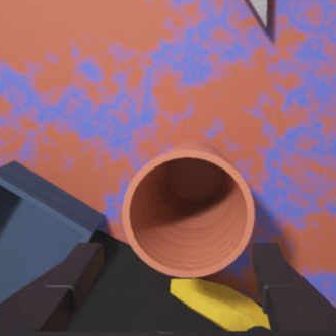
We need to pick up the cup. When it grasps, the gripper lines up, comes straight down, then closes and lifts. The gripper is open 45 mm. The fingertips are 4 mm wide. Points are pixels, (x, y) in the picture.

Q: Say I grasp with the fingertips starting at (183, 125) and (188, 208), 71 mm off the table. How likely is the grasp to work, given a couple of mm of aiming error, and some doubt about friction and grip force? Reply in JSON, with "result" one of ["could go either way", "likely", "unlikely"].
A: {"result": "likely"}
